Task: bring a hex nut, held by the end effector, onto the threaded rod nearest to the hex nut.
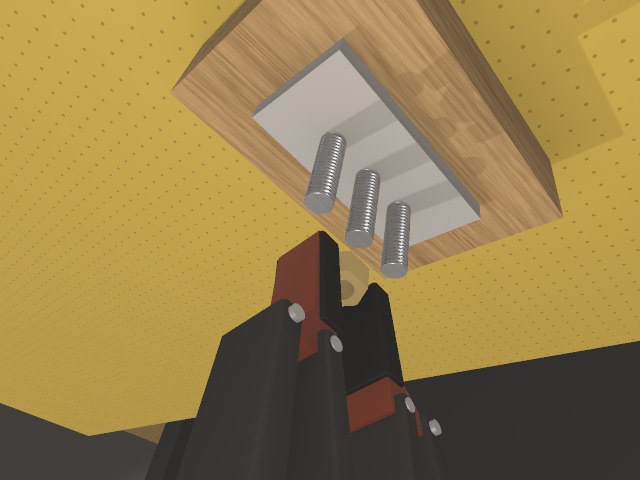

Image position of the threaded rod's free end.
(358, 239)
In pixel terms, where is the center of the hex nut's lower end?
(340, 269)
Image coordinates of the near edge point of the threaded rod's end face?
(360, 230)
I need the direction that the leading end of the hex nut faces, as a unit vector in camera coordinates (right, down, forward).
[0.12, -0.67, 0.73]
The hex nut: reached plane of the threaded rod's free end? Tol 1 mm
no
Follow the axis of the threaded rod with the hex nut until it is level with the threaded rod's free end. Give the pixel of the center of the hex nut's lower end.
(346, 232)
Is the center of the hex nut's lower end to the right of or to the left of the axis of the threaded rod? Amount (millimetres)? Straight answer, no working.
left, 5 mm
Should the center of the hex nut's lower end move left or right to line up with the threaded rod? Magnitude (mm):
right, 5 mm
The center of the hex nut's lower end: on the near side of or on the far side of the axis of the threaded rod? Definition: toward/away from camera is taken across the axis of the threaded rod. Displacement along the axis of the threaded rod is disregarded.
near side
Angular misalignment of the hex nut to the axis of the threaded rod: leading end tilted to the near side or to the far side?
far side
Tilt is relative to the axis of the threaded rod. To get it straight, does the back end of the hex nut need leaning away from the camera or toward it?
Away from the camera
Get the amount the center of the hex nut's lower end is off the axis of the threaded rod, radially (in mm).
6 mm
